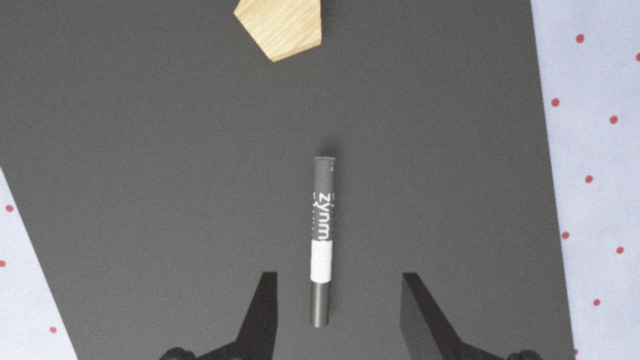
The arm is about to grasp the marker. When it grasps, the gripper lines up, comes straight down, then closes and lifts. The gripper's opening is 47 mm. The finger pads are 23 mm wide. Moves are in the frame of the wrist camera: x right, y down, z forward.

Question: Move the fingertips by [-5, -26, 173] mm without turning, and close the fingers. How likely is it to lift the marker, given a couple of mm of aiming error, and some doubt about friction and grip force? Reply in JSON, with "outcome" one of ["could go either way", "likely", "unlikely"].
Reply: {"outcome": "could go either way"}
